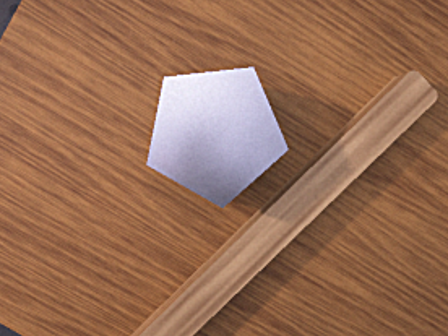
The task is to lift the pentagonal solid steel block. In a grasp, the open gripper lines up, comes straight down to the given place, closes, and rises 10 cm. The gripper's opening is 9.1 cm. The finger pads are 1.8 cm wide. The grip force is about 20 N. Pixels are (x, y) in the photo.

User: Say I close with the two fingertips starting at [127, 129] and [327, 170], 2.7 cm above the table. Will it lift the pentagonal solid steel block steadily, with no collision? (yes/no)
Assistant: yes
